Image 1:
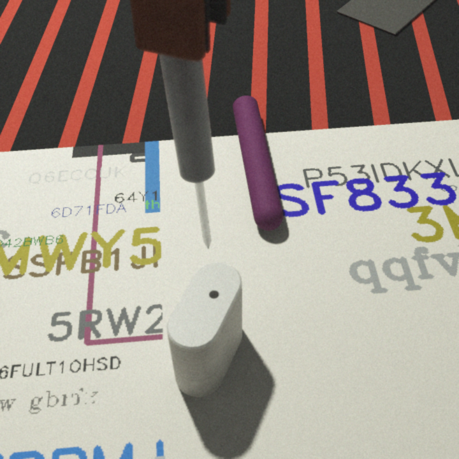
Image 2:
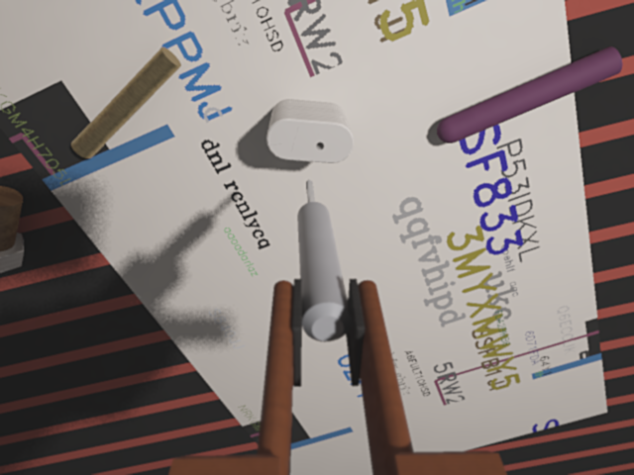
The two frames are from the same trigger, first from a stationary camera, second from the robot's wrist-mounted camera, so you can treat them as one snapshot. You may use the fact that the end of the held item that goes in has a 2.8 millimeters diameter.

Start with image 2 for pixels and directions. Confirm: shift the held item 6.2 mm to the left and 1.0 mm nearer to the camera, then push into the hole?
No. That move goes the wrong way. Swing the held item's rear end 3 degrees further from the camera, pivoting on its tip. Move the held item 6.2 mm to the right and 1.0 mm nearer to the camera. Then guide it straight in.
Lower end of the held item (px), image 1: (208, 248)
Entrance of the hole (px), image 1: (214, 294)
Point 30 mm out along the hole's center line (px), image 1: (210, 246)
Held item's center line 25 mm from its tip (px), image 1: (200, 196)
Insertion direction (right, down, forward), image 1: [0.02, 0.65, 0.76]
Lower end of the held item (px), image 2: (308, 179)
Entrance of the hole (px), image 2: (320, 146)
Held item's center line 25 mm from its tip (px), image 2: (311, 204)
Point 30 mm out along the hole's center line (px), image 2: (323, 170)
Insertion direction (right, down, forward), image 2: [-0.04, -0.49, 0.87]
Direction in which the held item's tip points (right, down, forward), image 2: [-0.07, -0.44, 0.90]
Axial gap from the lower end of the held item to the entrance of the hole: 36.6 mm
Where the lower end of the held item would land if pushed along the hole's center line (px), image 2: (307, 149)
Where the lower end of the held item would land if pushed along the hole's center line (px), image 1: (212, 308)
